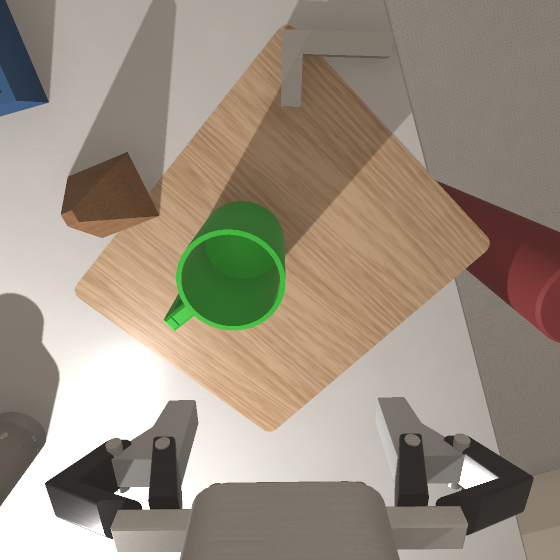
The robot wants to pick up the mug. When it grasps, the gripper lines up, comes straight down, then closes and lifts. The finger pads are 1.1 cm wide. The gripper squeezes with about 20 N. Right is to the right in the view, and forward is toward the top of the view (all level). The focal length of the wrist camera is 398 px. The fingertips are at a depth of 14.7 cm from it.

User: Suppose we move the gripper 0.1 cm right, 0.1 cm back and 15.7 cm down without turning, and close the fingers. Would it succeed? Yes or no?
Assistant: Yes

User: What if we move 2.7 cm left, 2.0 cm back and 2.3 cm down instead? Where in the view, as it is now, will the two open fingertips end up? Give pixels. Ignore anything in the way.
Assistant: (150, 413) and (299, 411)

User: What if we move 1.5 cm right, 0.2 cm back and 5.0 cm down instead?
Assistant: (247, 344) and (383, 342)

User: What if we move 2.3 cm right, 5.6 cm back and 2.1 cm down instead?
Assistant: (264, 476) and (404, 474)

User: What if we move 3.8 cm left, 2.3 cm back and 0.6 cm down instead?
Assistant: (110, 448) and (273, 446)

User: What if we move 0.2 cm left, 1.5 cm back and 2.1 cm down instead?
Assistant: (204, 406) and (358, 404)

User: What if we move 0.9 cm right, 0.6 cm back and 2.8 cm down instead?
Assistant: (230, 379) and (381, 377)

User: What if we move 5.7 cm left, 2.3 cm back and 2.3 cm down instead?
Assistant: (84, 417) and (232, 415)

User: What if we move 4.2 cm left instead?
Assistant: (83, 412) and (261, 409)
